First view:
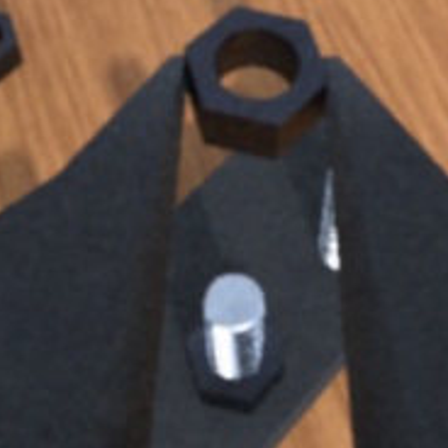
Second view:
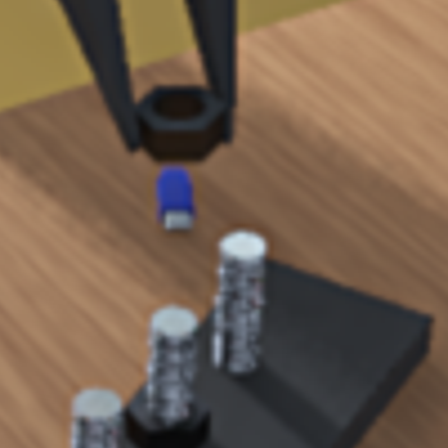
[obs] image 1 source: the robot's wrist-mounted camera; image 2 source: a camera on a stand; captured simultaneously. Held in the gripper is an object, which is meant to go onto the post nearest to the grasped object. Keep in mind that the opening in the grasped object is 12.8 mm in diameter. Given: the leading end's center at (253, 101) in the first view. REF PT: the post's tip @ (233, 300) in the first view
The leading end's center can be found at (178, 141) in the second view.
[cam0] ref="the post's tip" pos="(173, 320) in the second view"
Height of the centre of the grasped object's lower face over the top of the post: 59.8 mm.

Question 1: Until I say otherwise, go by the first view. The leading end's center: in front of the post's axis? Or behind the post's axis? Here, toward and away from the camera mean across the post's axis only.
Behind
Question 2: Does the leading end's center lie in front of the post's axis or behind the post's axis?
Behind
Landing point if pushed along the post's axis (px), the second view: (167, 340)
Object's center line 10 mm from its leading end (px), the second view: (178, 107)
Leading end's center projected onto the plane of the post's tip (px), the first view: (252, 263)
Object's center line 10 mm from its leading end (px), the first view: (257, 63)
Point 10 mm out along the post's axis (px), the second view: (175, 288)
